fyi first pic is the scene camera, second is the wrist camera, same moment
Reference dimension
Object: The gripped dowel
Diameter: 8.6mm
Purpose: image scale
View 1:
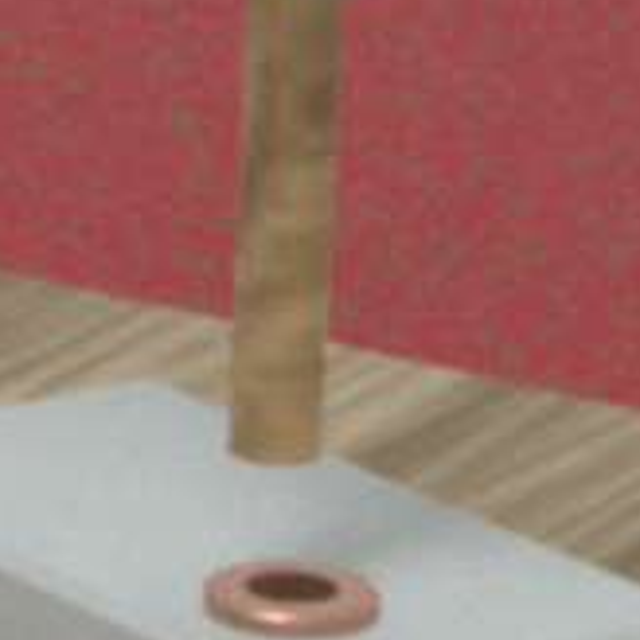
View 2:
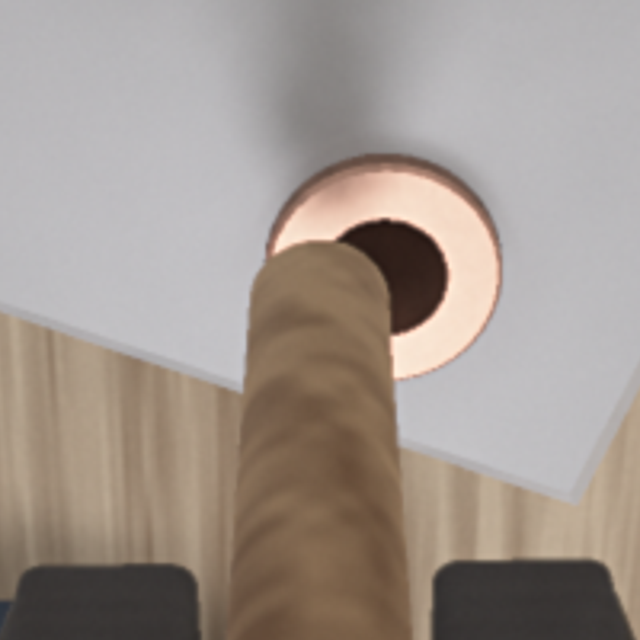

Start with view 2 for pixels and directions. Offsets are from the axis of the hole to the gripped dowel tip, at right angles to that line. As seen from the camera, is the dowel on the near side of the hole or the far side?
near
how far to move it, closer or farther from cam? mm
farther, 4 mm
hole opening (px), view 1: (291, 587)
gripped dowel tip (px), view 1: (274, 452)
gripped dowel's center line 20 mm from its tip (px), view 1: (283, 246)
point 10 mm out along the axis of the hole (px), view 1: (296, 485)
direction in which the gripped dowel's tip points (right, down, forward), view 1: [0.01, 0.96, 0.26]
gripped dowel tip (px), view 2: (319, 304)
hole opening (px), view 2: (383, 278)
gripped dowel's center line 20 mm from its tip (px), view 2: (319, 469)
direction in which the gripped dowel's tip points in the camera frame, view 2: [-0.01, -0.53, 0.85]
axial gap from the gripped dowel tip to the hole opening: 11 mm
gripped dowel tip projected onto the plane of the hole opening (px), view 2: (319, 229)
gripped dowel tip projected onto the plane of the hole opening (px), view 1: (268, 567)
